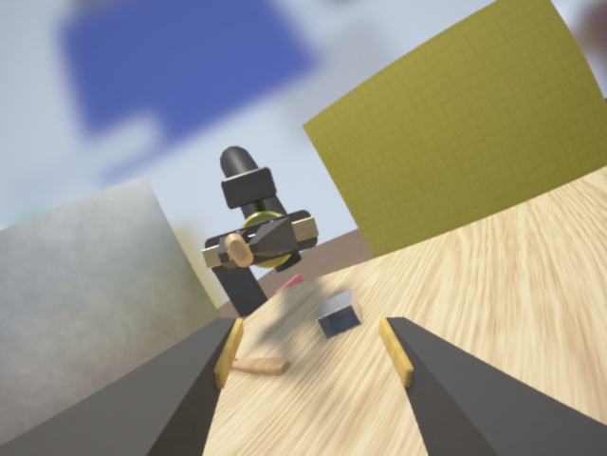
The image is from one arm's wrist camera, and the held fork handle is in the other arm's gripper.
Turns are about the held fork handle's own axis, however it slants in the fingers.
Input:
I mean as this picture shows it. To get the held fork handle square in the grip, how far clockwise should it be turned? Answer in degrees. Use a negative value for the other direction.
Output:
16
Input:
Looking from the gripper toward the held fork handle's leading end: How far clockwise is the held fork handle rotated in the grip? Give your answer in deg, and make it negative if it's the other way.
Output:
16
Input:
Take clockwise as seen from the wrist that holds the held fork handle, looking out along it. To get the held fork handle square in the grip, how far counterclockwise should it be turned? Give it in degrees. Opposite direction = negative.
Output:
16
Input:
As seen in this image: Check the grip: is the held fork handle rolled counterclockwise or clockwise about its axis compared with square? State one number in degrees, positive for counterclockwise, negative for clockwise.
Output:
16
